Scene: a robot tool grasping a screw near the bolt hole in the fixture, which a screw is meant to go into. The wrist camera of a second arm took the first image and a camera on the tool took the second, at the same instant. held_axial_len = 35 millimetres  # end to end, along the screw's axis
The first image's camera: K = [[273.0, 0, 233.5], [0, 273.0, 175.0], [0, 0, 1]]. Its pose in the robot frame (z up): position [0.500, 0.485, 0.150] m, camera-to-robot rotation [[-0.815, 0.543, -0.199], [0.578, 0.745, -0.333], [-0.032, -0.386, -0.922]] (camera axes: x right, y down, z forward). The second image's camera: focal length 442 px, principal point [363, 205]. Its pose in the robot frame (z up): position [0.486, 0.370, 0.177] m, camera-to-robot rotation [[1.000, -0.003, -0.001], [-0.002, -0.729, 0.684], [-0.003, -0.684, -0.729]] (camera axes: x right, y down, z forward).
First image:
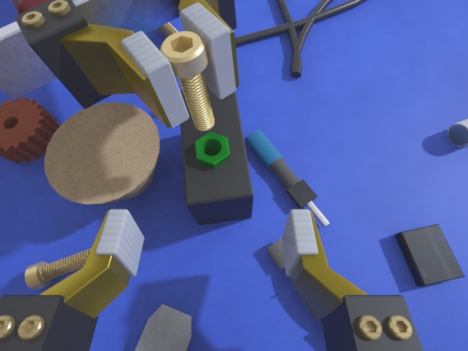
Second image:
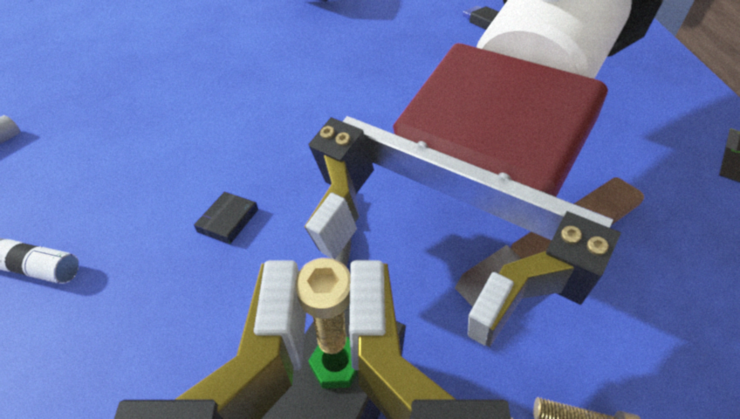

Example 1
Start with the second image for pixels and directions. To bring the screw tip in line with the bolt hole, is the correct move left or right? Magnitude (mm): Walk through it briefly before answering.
Tip at [332, 340], bolt hole at [335, 358]
Gap along the axis ≈ 16.3 mm
Pushed straight in, it lands at [335, 365]
Its miss has a component of 1.1 px left
Scale that way ≈ 3.26 px/mm
Offset = 1.1 / 3.26 = 0.3 mm
=> 0.3 mm right
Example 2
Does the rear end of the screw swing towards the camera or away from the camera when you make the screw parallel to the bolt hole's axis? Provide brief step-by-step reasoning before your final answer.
If it were straight, the screw would be seen about 27° from end-on
It's seen about 22° from end-on
Its rear end leans 27 - 22 = 5° towards the camera, so its tip points away from the camera
=> Away
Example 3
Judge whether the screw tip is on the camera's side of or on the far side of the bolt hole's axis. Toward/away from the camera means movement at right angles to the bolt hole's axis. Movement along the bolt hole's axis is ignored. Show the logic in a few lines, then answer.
The second image: tip at [332, 340], bolt hole at [335, 358]
The first image: tip at [204, 123], bolt hole at [211, 147]
Let g be the gap along the axis, d the offset away from the second image's camera, and s the offset to the right in the second image
s ≈ -0.3 mm
In the second image it looks 4.9 mm out along the axis: 0.41 g + 0.91 d = 4.9
In the first image it looks 9.6 mm out along the axis: 0.49 g - 0.74 d - 0.46 s = 9.6
Solving: g = 16.3 mm, d = -2.0 mm
=> Camera's side
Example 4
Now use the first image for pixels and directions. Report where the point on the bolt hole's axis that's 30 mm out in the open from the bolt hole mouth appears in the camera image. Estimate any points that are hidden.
[202, 104]
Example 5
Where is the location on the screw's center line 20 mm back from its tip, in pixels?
[193, 84]
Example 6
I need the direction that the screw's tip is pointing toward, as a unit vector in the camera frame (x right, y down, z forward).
[0.09, 0.45, 0.89]
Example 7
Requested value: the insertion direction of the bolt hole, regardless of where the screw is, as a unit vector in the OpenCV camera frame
[0.03, 0.39, 0.92]
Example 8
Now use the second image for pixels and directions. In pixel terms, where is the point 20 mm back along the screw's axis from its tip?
[327, 309]
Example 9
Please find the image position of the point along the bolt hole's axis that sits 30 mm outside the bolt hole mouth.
[329, 309]
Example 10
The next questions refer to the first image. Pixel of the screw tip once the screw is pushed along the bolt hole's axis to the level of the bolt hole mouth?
[209, 144]
